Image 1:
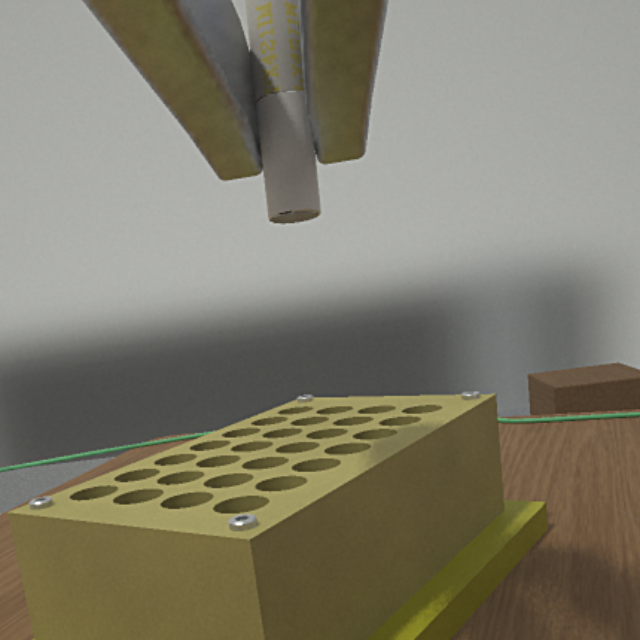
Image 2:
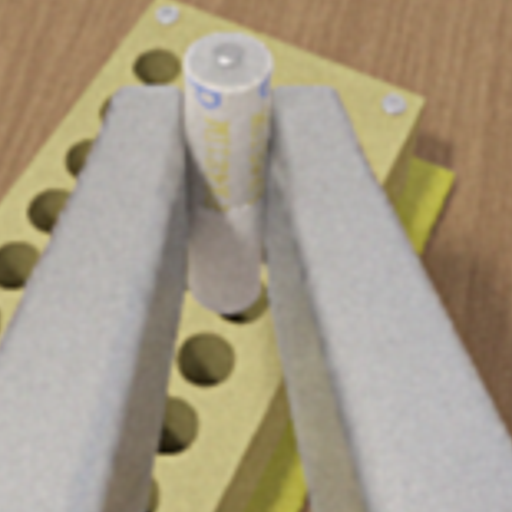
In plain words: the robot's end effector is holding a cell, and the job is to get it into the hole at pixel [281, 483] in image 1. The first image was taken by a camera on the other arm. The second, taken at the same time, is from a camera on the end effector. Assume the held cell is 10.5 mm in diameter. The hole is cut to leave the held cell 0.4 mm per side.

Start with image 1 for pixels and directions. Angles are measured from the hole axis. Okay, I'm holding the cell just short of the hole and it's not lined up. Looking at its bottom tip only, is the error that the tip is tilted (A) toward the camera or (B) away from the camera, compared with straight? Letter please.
A

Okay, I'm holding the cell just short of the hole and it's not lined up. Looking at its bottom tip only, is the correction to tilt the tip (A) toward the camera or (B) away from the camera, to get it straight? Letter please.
B

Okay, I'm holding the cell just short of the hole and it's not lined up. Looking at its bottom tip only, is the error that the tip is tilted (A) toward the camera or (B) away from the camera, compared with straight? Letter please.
A

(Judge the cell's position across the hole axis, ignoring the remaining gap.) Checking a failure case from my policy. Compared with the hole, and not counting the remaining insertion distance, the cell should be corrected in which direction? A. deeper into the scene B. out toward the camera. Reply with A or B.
A

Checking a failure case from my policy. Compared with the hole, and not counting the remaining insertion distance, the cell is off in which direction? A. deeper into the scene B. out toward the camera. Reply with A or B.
B

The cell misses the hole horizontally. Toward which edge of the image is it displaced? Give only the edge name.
right
